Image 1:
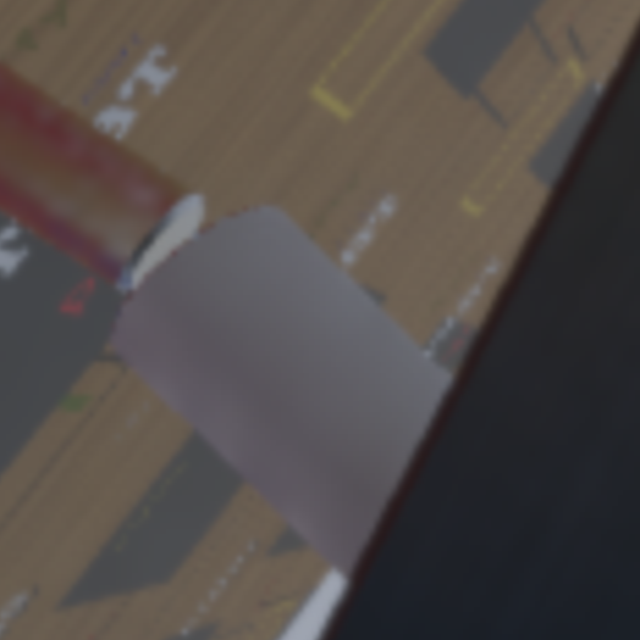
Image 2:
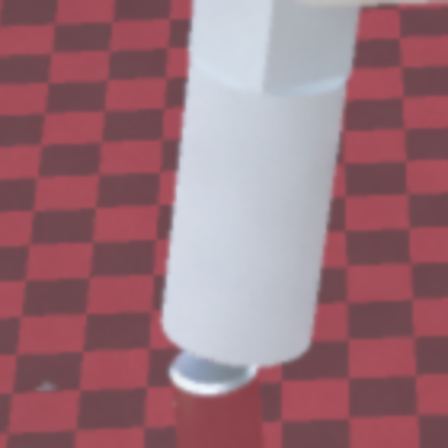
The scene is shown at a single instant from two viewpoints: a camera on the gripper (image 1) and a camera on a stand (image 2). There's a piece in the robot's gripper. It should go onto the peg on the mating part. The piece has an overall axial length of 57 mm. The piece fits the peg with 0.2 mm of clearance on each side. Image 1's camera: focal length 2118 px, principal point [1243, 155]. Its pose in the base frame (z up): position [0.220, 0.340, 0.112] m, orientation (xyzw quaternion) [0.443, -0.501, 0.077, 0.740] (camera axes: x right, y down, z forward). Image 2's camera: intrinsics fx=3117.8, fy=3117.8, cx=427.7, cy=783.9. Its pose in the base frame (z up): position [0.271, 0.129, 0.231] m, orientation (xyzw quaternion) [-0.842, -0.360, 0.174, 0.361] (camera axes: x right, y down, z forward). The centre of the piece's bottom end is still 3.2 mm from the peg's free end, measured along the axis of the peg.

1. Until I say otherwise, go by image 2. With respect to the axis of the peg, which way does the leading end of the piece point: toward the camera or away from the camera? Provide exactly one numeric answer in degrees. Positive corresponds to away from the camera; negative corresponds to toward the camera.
-6
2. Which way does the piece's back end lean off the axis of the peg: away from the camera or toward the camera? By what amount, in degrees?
Away, 6 degrees
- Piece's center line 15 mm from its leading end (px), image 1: [360, 438]
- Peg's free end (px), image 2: [213, 362]
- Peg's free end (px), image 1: [167, 247]
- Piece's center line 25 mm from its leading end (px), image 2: [269, 62]
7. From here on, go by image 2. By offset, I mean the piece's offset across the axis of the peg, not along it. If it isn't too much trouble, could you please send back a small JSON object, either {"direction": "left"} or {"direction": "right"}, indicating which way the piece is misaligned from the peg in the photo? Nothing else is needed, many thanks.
{"direction": "right"}
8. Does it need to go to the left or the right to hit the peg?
left
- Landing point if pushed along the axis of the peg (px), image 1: [154, 248]
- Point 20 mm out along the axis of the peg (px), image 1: [427, 420]
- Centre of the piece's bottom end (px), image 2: [236, 332]
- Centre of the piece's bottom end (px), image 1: [197, 277]
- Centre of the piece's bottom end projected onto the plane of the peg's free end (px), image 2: [239, 363]
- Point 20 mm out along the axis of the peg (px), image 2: [194, 164]
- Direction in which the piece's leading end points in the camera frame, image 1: [-0.73, -0.68, 0.07]
